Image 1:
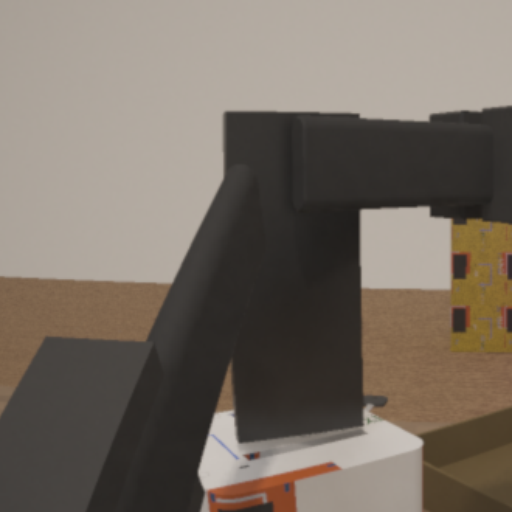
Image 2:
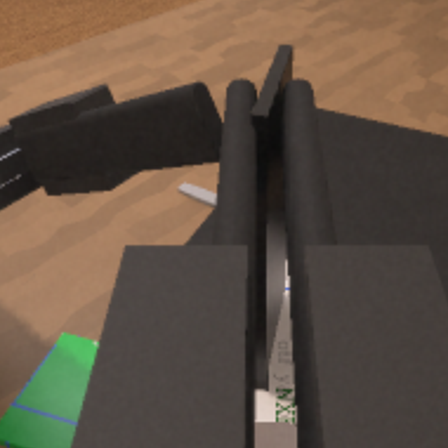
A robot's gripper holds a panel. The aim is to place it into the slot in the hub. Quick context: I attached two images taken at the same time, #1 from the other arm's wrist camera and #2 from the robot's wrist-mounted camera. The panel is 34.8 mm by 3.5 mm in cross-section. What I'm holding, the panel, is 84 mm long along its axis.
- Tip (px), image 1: x=301, y=433
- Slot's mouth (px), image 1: x=307, y=444
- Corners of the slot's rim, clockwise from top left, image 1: x=242, y=455, x=360, y=428, x=369, y=433, x=248, y=460
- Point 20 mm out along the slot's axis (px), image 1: x=304, y=372
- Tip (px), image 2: x=270, y=330
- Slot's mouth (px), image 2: x=261, y=337
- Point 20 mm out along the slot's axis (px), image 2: x=261, y=289
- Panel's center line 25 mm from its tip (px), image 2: x=271, y=268
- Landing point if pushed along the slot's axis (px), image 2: x=270, y=336
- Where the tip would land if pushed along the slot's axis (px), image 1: x=301, y=441

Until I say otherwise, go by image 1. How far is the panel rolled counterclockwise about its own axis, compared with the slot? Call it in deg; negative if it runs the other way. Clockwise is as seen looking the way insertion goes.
-9.8

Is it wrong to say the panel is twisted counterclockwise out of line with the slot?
Yes

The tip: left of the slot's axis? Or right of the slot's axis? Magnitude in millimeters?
Left, 1.6 mm

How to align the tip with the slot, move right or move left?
Right

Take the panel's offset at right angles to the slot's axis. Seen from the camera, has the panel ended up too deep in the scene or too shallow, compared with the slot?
Too deep

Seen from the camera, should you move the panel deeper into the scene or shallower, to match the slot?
Shallower

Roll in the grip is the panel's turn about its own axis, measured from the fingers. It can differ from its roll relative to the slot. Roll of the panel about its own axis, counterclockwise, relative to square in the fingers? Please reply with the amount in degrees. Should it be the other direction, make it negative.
-11.0

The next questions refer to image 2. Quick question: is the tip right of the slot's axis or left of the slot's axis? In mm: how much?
Right, 2.6 mm

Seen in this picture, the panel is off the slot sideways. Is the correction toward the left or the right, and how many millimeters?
Toward the left, 2.6 mm
